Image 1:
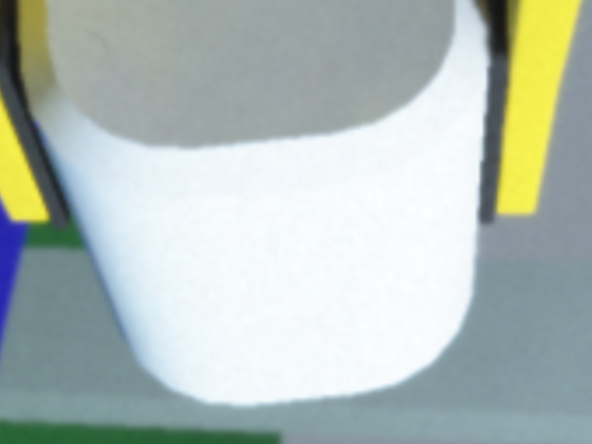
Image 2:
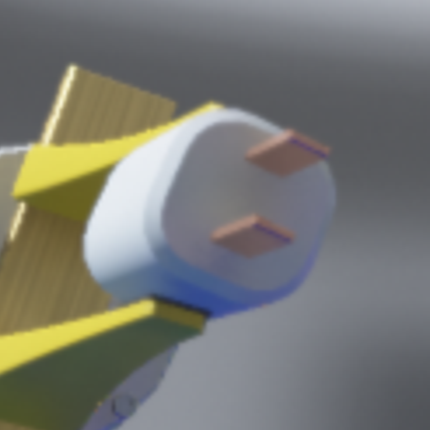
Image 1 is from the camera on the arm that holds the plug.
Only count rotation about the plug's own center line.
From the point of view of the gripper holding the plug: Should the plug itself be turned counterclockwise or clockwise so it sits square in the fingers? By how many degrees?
clockwise, 5.9°
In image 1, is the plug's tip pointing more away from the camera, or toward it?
away
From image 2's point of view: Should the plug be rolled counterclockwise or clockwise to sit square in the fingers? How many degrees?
counterclockwise, 5.9°
